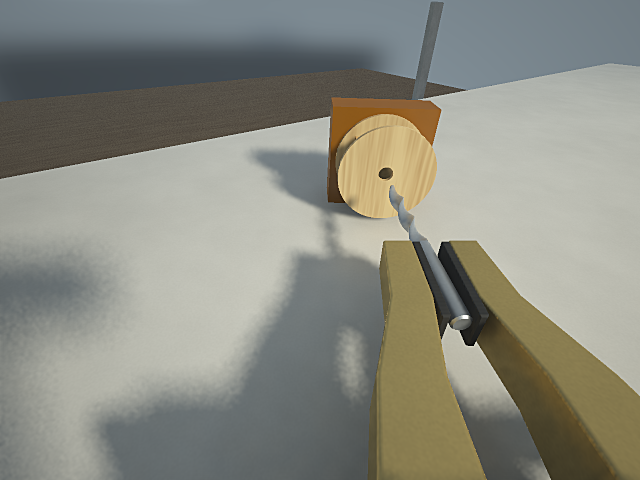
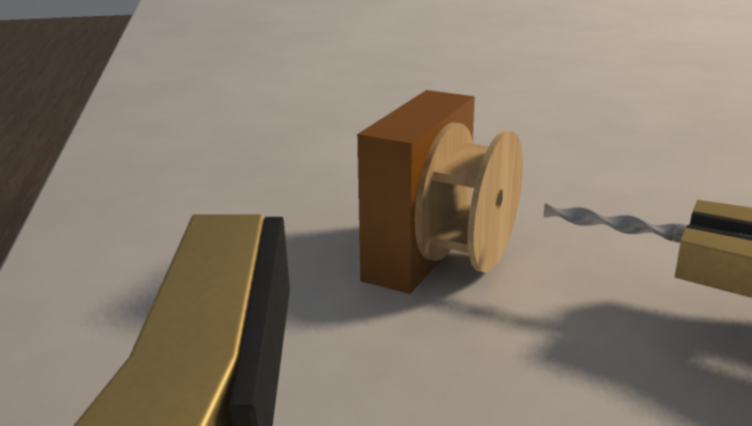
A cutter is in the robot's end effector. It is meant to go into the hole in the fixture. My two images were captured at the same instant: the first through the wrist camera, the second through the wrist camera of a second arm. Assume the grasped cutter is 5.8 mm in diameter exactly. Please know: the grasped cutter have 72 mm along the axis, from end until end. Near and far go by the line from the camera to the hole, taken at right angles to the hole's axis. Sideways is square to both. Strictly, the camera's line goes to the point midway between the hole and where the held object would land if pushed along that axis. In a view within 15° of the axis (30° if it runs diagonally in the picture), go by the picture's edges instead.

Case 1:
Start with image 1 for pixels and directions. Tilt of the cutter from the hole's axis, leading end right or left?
Left

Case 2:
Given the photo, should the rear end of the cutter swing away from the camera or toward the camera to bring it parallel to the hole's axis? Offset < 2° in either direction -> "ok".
ok

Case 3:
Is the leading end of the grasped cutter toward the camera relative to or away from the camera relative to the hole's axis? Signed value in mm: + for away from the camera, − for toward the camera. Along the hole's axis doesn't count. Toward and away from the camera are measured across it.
0.6
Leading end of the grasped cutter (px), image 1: (392, 190)
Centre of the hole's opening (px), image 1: (385, 174)
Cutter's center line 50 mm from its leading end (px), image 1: (432, 267)
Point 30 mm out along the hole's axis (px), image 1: (400, 206)
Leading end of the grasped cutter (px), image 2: (544, 210)
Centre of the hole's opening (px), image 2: (499, 199)
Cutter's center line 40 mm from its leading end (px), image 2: (676, 232)
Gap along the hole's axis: 15.2 mm
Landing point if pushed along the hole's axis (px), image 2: (499, 201)
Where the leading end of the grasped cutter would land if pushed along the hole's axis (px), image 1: (385, 175)
